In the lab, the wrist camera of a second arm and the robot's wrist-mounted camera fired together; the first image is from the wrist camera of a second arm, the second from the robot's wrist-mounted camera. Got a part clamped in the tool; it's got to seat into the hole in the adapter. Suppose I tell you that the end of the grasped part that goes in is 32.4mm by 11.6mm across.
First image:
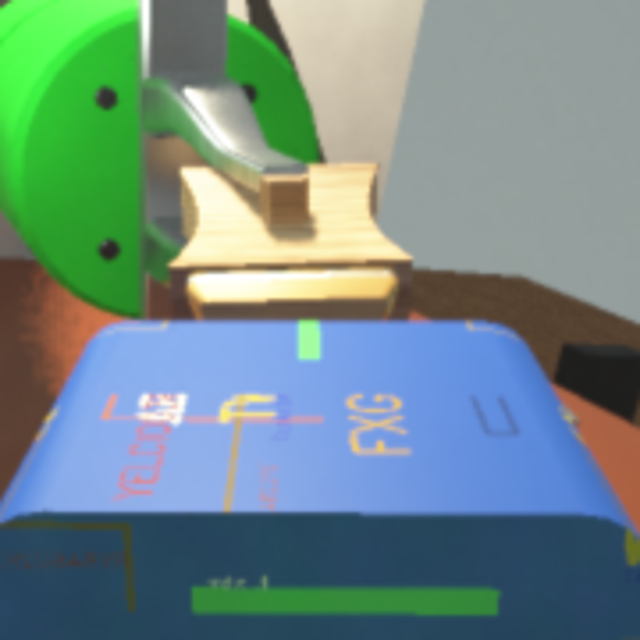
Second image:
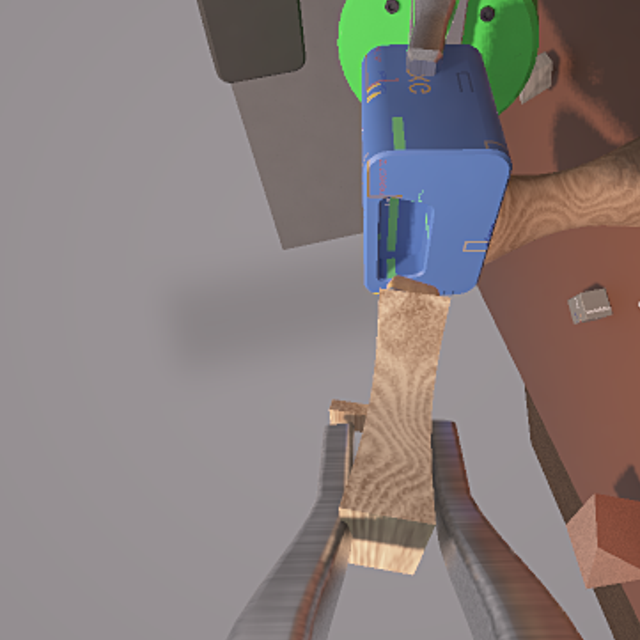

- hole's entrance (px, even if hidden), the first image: [328, 399]
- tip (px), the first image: [295, 327]
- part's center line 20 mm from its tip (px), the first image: [287, 267]
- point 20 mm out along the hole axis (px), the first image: [324, 342]
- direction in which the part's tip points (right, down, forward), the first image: [0.05, 0.47, -0.88]
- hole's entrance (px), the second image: [403, 243]
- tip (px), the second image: [411, 316]
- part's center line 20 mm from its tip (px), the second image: [401, 393]
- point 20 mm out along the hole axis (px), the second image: [408, 305]
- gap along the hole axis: 26 mm
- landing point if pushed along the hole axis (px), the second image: [404, 233]
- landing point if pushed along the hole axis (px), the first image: [294, 400]

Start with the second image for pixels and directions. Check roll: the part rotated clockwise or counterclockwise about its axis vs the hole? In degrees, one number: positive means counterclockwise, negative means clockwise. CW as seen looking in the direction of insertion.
-1

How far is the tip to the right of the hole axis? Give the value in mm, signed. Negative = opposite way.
1

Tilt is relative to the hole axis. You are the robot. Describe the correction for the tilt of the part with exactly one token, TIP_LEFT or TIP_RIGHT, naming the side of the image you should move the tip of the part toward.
TIP_LEFT

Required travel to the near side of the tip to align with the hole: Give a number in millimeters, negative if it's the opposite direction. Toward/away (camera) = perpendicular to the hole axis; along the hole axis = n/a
-4

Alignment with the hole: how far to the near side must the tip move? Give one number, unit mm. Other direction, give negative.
-4

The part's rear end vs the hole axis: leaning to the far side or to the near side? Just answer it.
near side

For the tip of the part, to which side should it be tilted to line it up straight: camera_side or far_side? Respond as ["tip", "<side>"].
["tip", "camera_side"]
